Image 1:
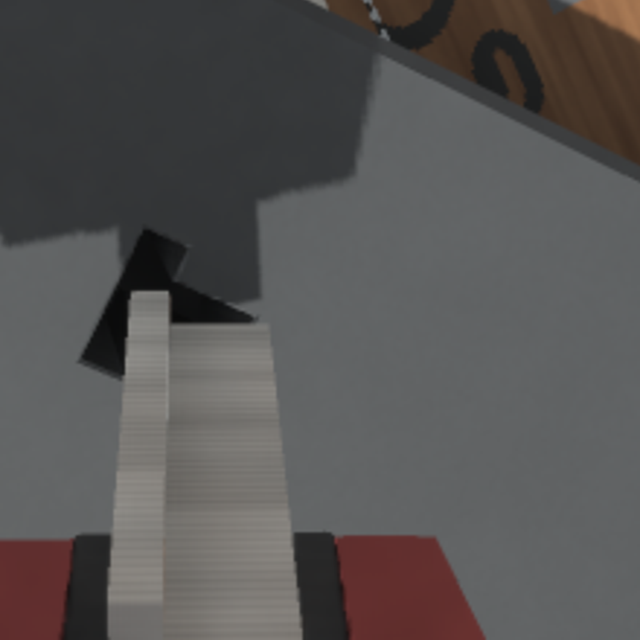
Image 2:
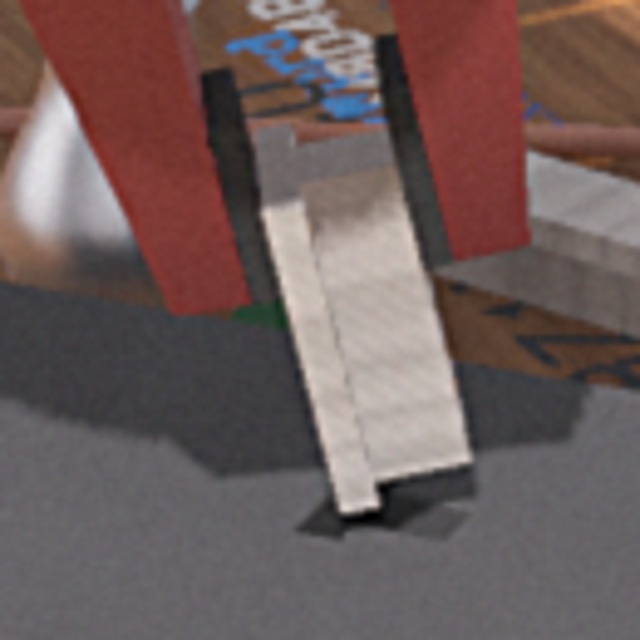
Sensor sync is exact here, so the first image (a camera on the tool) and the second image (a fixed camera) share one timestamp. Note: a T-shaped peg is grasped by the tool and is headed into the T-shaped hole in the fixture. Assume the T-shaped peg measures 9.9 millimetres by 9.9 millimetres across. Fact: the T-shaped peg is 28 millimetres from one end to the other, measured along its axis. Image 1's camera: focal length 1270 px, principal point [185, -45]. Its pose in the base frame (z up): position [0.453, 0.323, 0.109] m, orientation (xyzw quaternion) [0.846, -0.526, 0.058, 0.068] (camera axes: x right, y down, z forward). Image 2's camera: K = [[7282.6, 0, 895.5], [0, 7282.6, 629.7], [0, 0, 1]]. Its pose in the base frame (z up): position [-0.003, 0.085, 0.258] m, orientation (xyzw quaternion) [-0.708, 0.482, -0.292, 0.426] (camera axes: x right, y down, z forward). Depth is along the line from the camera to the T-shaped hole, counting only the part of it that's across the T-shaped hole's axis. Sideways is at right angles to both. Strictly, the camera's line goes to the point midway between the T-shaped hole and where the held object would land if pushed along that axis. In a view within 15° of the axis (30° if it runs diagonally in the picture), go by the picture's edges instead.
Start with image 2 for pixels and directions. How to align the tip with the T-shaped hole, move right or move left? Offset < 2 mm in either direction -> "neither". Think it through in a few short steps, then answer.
Tip at [401, 455], T-shaped hole at [390, 511]
Gap along the axis ≈ 4.8 mm
Pushed straight in, it lands at [403, 513]
Its miss has a component of 13.0 px right
Scale that way ≈ 13.6 px/mm
Offset = 13.0 / 13.6 = 1.0 mm
Answer: neither

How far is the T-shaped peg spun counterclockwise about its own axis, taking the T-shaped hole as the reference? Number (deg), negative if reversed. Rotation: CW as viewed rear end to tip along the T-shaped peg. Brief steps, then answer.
Across its tip, its midline runs from [335, 469] to [467, 442]
Matched to the T-shaped hole, that would run from [341, 446] to [462, 464]
So it's rolled about 29° counterclockwise
Answer: 29

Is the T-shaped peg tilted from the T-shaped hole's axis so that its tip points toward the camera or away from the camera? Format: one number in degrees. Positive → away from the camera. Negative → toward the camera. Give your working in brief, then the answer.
If it were straight, the T-shaped peg would be seen about 64° from end-on
It's seen about 50° from end-on
Its rear end leans 64 - 50 = 14° toward the camera, so its tip points away from the camera
Answer: 14

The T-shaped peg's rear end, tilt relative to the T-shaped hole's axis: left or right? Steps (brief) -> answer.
Tip at [401, 455]
20 mm back along its center line: [349, 248]
If it were straight, that would be at [393, 207]
The difference has a component of 45.3 px left
At about 13.96 px/mm, that's 45.3 / 13.96 = 3.2 mm
Its rear end leans asin(3.2 / 20) = 9° that way, so its tip points right
Answer: left

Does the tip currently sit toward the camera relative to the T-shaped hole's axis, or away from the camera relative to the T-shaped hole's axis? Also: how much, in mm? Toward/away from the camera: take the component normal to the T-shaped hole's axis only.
toward, 0.5 mm

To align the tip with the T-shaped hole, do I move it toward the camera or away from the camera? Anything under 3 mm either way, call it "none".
none
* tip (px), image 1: [200, 350]
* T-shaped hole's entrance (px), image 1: [176, 322]
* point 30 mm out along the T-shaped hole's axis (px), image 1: [269, 514]
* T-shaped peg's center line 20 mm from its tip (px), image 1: [204, 557]
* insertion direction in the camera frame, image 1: [-0.17, -0.05, 0.98]
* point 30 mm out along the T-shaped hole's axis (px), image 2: [377, 138]
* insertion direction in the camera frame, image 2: [0.00, 0.88, 0.47]
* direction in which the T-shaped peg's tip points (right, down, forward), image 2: [0.14, 0.72, 0.67]
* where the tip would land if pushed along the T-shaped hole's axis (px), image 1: [189, 328]

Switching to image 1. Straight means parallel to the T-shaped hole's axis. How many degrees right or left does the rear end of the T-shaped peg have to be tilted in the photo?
15° right.

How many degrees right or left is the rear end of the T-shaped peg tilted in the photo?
15° left.

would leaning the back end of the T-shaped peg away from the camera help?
no
